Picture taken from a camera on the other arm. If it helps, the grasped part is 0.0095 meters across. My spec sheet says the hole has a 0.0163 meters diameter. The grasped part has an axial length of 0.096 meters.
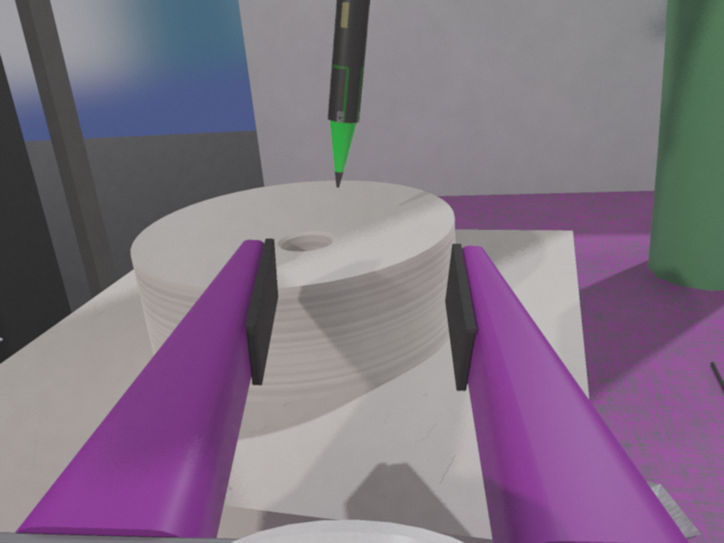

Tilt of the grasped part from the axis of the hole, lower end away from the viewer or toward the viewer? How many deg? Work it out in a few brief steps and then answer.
If it were straight, the grasped part would be seen about 75° from end-on
It's seen about 76° from end-on
Its upper end leans 76 - 75 = 1° away from the viewer, so its lower end points toward the viewer
Answer: Toward, 1°
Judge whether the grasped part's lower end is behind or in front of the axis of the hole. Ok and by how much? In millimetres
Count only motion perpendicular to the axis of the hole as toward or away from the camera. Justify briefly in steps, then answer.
Lower end at (337, 187), hole at (306, 240)
Gap along the axis ≈ 15.4 mm
Pushed straight in, it lands at (342, 234)
Its miss has a component of 2.5 px away from the viewer
Scale that way ≈ 1.06 px/mm
Offset = 2.5 / 1.06 = 2.4 mm
Answer: Behind, 2.4 mm
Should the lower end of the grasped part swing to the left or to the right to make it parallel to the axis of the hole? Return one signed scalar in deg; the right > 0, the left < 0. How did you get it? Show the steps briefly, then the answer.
Lower end at (337, 187)
50 mm back along its center line: (352, 14)
If it were straight, that would be at (321, 14)
The difference has a component of 31.1 px to the right
At about 3.56 px/mm, that's 31.1 / 3.56 = 8.7 mm
Its upper end leans asin(8.7 / 50) = 10° that way, so its lower end points to the left
Answer: +10
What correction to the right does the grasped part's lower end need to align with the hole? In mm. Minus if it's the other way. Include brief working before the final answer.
Lower end at (337, 187), hole at (306, 240)
Gap along the axis ≈ 15.4 mm
Pushed straight in, it lands at (342, 234)
Its miss has a component of 36.2 px to the right
Scale that way ≈ 3.18 px/mm
Offset = 36.2 / 3.18 = 11.4 mm
Answer: -11.4
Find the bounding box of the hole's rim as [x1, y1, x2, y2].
[280, 232, 332, 250]
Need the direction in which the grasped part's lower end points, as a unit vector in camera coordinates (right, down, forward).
[-0.09, 0.93, 0.36]
